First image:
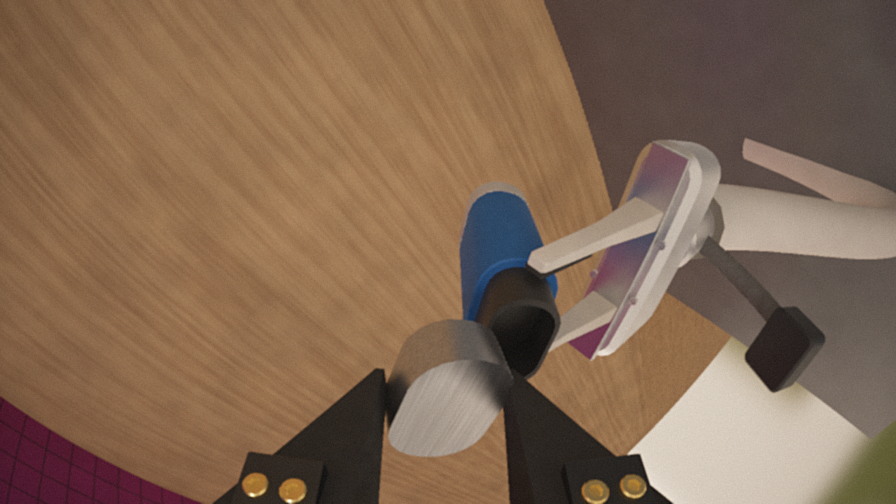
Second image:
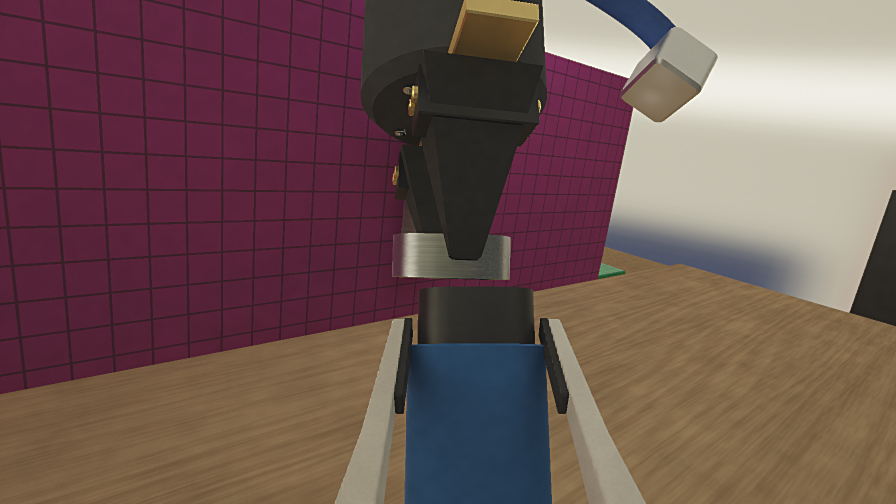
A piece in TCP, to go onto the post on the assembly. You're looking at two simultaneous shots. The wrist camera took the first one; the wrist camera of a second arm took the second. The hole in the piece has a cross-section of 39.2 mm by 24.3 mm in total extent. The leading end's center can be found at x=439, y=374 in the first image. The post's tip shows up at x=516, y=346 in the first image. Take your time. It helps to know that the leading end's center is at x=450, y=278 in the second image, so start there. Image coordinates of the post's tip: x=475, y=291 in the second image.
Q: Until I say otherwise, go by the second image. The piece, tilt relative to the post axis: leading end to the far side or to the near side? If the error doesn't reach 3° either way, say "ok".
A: far side

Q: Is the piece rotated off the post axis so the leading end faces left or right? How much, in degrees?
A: 1.8° left

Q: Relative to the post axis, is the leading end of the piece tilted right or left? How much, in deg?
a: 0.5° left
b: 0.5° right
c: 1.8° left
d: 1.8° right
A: c

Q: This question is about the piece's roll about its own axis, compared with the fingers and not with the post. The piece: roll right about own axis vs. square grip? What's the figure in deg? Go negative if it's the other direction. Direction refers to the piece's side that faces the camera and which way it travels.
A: -20.6

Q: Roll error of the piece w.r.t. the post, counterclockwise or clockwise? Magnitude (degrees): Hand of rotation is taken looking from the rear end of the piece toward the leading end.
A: 8.9° clockwise

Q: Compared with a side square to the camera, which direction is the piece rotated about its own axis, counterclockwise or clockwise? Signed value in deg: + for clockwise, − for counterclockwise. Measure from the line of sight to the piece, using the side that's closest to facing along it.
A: 9.3

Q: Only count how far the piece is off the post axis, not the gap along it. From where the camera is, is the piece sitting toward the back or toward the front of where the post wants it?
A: back
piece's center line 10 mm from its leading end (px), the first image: x=445, y=399
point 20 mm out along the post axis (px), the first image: x=525, y=394
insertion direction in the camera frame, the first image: [0.00, -0.53, 0.85]
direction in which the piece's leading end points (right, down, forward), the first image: [-0.19, -0.53, 0.83]
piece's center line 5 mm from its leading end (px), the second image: x=451, y=265
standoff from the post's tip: 8.6 mm
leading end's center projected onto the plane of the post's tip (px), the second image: x=450, y=301
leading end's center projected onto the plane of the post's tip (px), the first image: x=439, y=354

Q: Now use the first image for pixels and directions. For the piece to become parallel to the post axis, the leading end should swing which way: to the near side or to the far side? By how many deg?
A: 1.9° to the far side

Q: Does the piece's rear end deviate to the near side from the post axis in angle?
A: no
